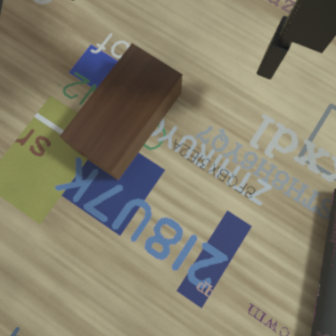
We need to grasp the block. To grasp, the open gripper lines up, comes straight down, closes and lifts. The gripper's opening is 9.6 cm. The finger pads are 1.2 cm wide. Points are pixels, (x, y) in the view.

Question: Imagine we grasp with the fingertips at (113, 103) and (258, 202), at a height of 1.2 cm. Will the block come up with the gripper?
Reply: No.
